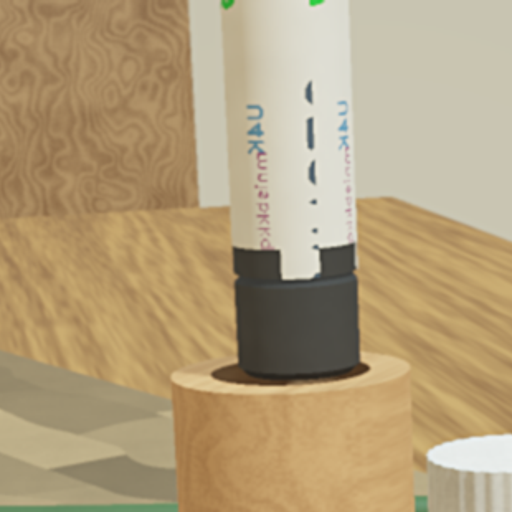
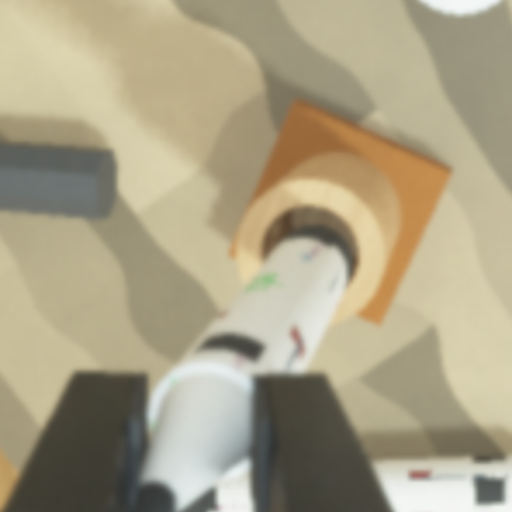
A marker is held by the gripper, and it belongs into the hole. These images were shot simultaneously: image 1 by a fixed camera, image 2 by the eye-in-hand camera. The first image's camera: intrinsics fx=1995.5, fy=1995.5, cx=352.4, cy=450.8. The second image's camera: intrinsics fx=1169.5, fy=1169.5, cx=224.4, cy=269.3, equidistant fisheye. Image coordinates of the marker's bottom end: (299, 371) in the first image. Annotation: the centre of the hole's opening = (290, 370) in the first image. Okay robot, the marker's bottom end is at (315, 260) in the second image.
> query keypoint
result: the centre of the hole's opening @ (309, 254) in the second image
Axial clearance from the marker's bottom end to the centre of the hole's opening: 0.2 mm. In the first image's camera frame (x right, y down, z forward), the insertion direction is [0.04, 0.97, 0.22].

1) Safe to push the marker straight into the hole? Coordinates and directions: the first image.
Yes. It's lined up and straight, so guide it straight in.
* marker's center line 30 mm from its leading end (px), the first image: (288, 103)
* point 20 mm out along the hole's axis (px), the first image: (282, 195)
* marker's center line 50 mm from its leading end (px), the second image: (266, 335)
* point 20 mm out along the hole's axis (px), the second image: (292, 279)
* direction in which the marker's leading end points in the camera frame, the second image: [0.21, -0.22, 0.95]
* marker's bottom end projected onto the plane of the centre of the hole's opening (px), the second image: (316, 260)
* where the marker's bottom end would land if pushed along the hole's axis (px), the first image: (299, 372)
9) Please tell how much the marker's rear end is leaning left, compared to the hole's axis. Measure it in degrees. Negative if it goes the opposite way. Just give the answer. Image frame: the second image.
0
